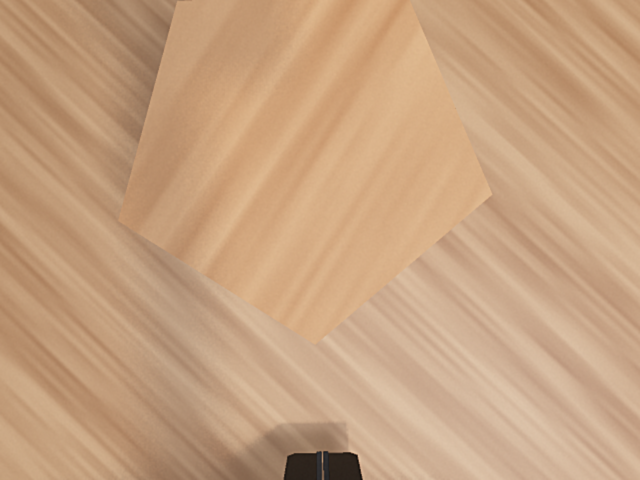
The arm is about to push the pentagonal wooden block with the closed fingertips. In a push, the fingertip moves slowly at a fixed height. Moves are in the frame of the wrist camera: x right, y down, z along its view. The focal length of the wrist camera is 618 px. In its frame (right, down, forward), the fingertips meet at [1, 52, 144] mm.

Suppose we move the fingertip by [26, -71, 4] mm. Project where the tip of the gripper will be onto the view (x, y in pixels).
[429, 159]

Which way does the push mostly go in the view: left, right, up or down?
up

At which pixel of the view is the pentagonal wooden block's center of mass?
[303, 161]

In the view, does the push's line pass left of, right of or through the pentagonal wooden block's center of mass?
Right of it

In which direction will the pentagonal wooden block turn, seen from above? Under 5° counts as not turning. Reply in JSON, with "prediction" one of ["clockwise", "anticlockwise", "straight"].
{"prediction": "anticlockwise"}
